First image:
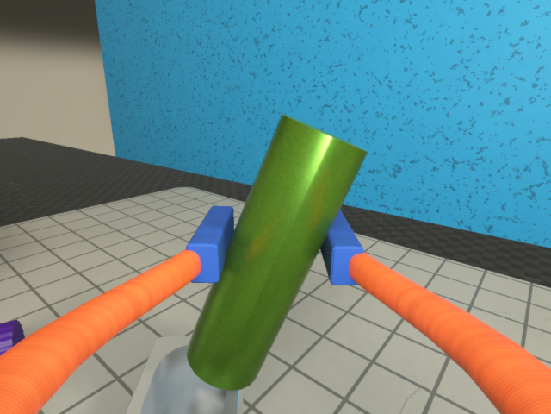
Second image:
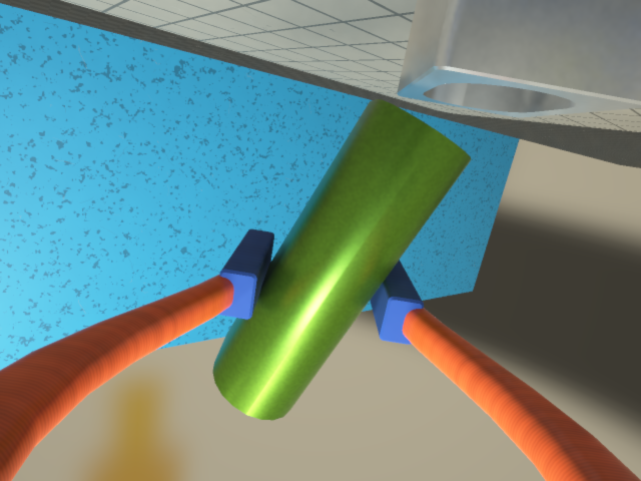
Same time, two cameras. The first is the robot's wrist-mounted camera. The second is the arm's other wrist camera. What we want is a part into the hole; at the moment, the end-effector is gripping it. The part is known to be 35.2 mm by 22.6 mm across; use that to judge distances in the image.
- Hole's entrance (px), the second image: (488, 99)

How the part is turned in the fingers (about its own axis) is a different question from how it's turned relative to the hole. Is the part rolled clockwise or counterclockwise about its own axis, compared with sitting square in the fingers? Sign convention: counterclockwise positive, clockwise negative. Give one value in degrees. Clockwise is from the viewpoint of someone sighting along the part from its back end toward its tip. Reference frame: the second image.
-0.3
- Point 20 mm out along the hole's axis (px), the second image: (460, 201)

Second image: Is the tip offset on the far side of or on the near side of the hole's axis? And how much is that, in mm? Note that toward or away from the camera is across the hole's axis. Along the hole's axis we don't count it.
Far side, 6.0 mm

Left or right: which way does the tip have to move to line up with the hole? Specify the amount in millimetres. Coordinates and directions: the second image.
Right, 12.7 mm

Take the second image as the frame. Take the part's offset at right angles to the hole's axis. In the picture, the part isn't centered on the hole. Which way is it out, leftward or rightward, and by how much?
Leftward, 12.7 mm
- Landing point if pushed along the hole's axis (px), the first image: (227, 361)
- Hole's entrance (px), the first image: (188, 384)
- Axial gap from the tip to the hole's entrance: 7.3 mm
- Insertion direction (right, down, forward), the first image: [-0.02, 0.95, 0.31]
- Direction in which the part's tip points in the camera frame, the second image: [0.52, -0.81, -0.26]
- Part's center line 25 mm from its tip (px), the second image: (353, 222)
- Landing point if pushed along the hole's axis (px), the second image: (424, 94)
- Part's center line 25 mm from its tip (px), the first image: (255, 278)
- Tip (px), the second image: (415, 128)
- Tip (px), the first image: (226, 343)
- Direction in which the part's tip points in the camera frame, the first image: [-0.39, 0.88, 0.27]

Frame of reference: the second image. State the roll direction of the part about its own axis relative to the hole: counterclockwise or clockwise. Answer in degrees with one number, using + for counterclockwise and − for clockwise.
-3.8

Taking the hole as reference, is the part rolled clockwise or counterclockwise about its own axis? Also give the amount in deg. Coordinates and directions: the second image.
Clockwise, 3.8°

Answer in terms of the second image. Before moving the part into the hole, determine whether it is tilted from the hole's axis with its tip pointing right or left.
Right

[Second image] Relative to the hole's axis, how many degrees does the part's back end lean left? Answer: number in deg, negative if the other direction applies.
21.0

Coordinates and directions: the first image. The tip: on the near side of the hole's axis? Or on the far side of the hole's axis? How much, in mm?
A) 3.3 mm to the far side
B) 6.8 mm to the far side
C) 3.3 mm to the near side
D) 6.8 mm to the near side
B

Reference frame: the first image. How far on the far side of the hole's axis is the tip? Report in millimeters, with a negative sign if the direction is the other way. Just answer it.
6.8
